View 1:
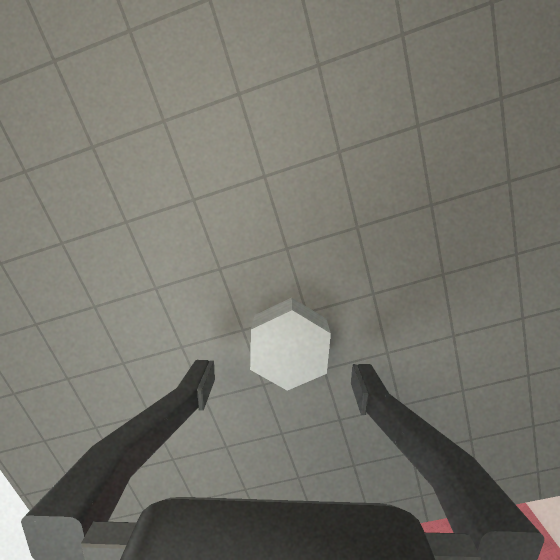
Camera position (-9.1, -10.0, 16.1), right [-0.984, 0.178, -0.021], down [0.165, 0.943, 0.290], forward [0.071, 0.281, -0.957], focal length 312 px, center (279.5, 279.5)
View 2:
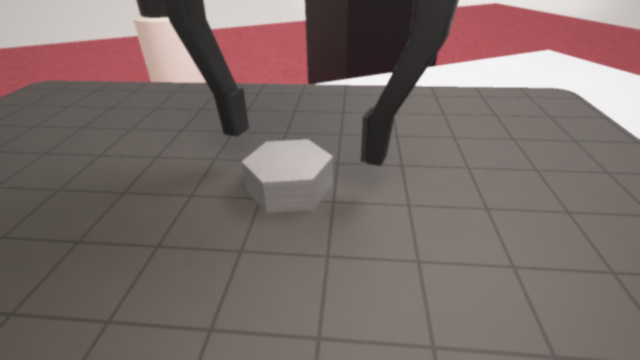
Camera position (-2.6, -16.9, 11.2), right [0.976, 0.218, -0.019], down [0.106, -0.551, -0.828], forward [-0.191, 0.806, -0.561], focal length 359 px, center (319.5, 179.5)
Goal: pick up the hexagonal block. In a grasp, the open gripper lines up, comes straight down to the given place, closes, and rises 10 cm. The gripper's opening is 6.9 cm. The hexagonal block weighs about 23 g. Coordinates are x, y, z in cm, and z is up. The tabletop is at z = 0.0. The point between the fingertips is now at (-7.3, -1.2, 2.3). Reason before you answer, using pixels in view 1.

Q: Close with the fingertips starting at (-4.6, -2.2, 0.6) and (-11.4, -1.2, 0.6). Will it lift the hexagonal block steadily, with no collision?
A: Open fingertips: (231, 345) and (357, 343)
Their height above the table: 0.6 cm
Way in: clear.
The fingers overlap it by 1.2 cm from their tips.
Width at the pads: 4.0 cm
Once gripped, the pads press on it head-on.
Weight: about 23 g
Center of mass: (289, 343), 0.2 cm horizontally from the middle of where it's gripped
The pads can hold that.
Answer: Yes.
